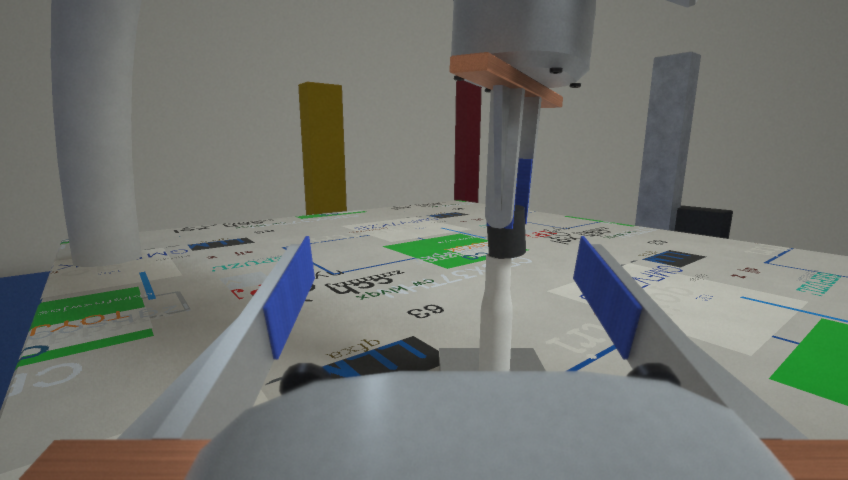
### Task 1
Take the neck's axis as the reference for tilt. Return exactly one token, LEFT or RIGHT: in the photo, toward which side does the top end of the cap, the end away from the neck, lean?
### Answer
LEFT

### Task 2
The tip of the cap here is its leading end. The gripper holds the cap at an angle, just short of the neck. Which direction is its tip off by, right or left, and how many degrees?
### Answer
Right, 6 degrees

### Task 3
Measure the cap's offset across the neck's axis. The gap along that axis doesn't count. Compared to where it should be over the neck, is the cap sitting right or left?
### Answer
right

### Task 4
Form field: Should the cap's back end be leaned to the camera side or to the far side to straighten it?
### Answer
The back end should be leaned 6° to the far side.

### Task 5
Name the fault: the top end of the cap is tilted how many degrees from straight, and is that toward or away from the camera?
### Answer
6 degrees toward the camera

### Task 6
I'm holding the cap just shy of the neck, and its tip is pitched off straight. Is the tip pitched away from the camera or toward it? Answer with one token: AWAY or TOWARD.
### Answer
AWAY
